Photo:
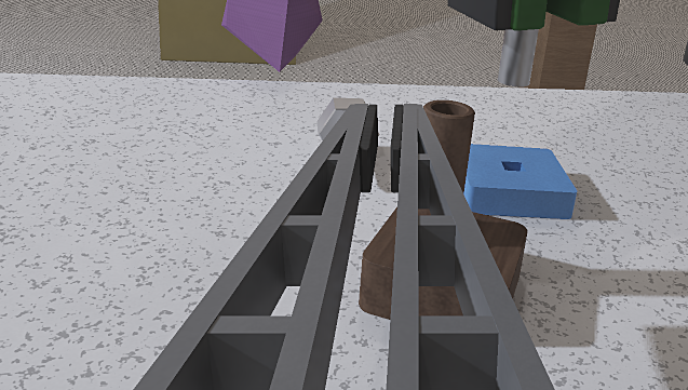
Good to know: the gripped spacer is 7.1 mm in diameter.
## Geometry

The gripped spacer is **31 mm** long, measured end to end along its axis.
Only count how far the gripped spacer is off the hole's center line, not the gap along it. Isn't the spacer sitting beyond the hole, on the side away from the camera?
No

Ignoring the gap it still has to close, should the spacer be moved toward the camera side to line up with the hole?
No

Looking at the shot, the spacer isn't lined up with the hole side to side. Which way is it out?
Right

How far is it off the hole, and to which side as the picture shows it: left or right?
14 mm to the right

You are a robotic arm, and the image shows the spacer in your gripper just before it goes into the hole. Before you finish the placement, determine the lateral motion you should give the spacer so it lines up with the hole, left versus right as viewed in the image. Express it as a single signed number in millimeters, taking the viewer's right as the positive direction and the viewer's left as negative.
-14 mm
